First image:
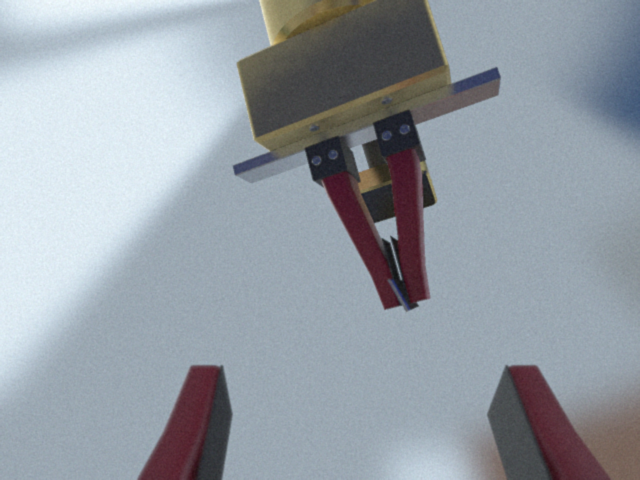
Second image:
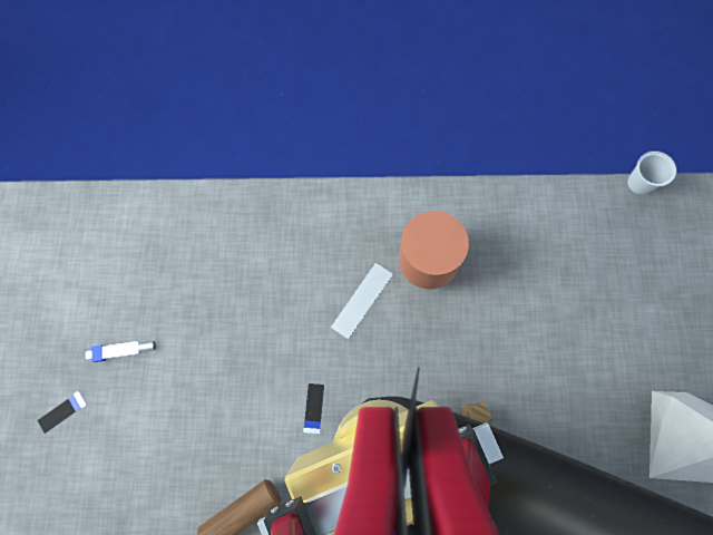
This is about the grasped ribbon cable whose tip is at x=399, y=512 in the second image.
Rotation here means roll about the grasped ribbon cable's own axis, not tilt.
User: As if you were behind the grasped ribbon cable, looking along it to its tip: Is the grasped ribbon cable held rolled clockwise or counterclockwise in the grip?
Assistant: Clockwise

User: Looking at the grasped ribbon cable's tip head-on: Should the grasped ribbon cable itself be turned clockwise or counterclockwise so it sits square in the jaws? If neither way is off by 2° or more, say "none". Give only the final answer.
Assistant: Clockwise
